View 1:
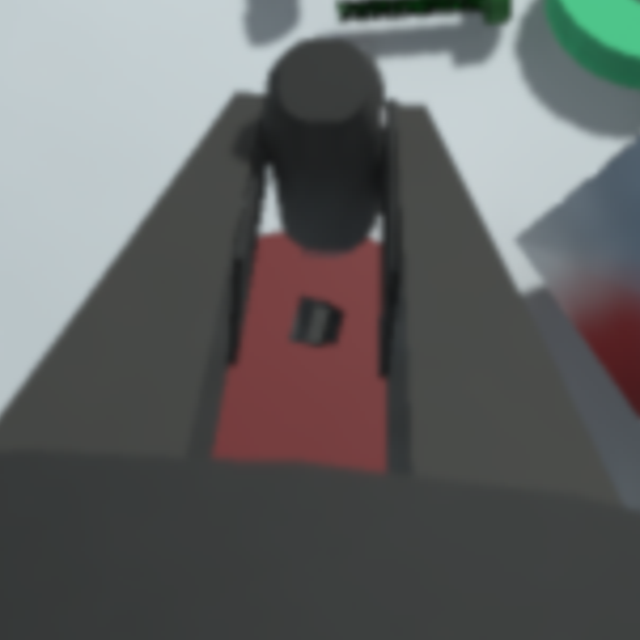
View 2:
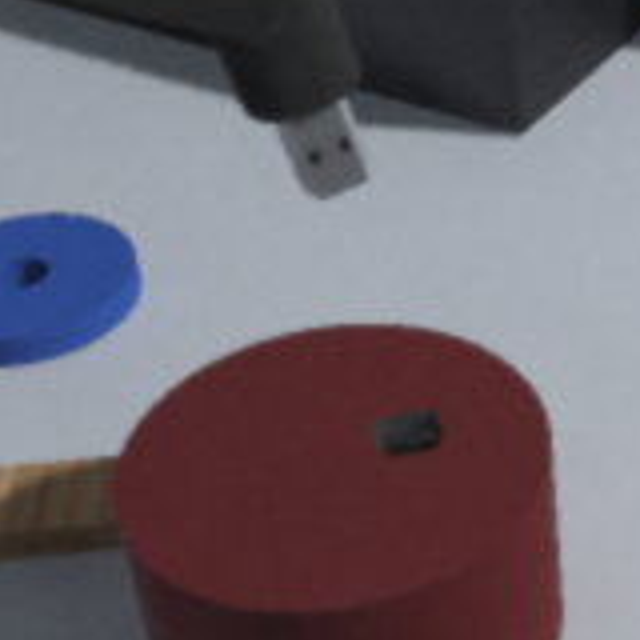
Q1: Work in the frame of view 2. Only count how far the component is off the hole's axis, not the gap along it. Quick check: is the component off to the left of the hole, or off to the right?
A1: It's off to the left.
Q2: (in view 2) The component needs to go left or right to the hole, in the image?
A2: Right
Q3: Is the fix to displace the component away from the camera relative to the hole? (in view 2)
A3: Yes
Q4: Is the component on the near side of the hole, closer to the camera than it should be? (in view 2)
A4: Yes
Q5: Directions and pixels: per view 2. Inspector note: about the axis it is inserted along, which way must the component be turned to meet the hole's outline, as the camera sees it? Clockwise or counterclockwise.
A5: clockwise
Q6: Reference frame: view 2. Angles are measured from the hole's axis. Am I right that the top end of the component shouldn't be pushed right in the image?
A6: No
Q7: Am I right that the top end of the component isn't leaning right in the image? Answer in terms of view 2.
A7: Yes
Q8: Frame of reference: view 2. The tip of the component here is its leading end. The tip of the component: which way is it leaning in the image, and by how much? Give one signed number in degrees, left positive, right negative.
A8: -12°
